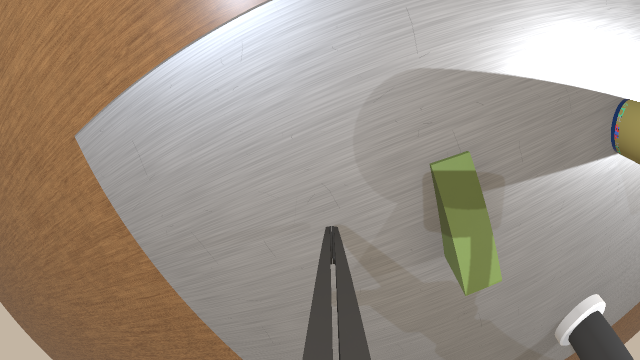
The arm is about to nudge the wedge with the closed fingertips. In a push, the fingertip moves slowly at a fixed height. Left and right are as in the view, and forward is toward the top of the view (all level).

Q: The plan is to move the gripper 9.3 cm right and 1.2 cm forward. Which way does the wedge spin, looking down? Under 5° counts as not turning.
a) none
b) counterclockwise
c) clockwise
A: c

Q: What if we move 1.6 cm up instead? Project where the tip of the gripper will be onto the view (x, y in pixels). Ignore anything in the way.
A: (332, 243)

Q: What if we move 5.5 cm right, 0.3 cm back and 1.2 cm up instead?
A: (418, 242)

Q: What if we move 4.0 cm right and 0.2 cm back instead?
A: (393, 230)
